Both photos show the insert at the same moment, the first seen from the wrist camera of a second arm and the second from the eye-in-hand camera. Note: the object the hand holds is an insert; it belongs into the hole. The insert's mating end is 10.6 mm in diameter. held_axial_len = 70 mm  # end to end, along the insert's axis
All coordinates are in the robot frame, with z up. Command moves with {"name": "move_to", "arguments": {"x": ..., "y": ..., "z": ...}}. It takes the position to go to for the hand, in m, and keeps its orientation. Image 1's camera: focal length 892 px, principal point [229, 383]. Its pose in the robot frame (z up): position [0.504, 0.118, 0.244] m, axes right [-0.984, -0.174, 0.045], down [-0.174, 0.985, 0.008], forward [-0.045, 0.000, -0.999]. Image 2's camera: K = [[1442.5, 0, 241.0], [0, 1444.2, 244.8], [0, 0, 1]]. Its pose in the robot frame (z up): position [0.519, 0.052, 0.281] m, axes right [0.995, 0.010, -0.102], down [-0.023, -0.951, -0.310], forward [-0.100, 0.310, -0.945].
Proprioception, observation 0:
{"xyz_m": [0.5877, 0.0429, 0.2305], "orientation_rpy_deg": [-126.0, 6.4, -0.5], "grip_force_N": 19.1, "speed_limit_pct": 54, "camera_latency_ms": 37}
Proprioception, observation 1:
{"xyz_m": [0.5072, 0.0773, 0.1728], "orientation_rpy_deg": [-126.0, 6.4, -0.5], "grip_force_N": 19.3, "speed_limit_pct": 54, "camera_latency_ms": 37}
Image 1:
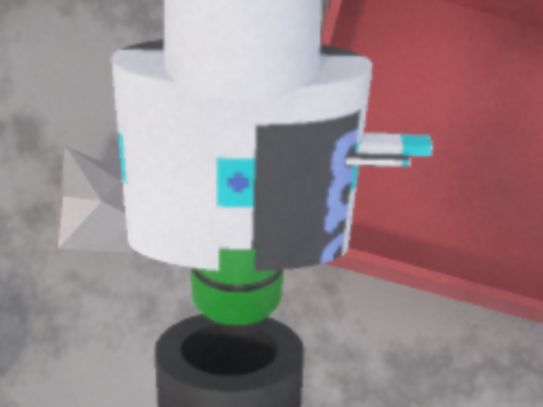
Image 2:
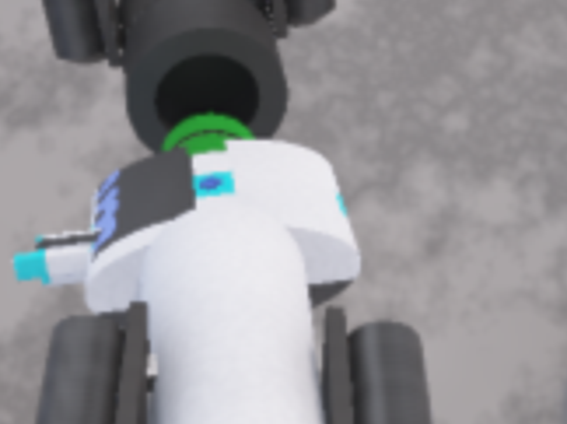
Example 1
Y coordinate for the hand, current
0.0773
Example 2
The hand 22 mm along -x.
{"name": "move_to", "arguments": {"x": 0.4852, "y": 0.0773, "z": 0.1728}}
